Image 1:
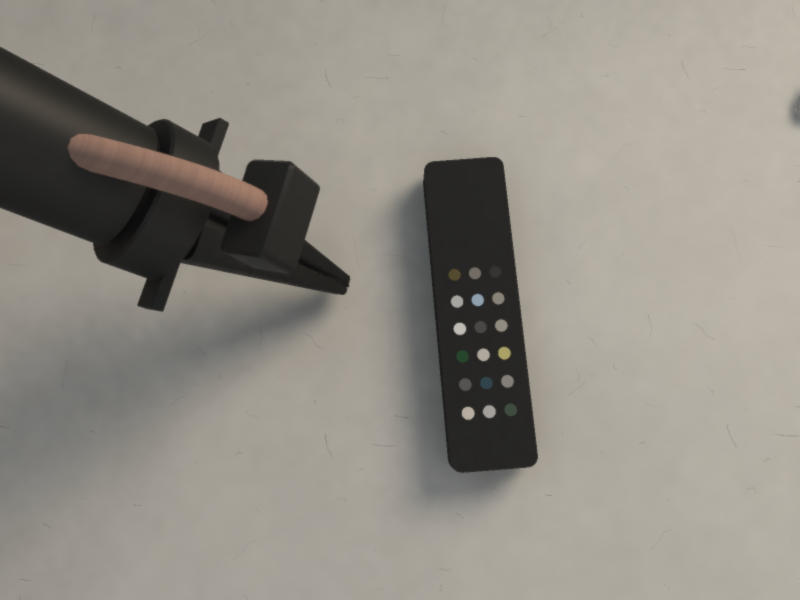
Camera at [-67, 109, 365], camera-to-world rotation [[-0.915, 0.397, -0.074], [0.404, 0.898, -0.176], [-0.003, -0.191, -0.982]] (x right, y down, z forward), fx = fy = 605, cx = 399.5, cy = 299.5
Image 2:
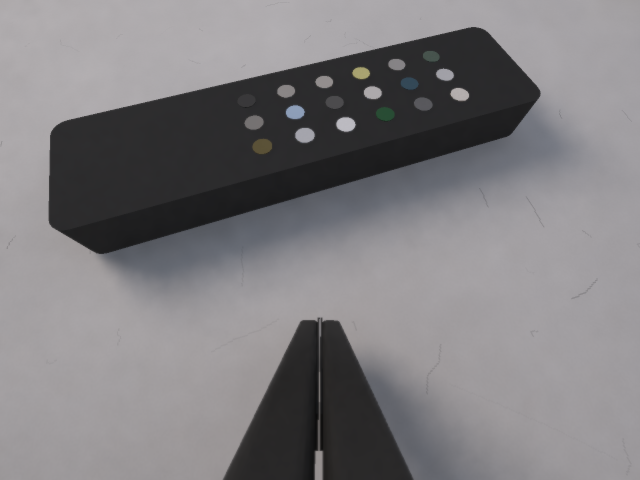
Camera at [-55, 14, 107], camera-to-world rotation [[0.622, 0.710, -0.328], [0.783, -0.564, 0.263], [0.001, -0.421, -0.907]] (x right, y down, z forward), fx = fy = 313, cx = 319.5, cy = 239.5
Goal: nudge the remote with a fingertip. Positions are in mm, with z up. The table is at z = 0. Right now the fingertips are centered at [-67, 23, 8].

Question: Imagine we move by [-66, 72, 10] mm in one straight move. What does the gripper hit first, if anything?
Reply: The remote

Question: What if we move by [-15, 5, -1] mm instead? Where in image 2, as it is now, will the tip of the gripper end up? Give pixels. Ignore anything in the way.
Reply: [304, 284]
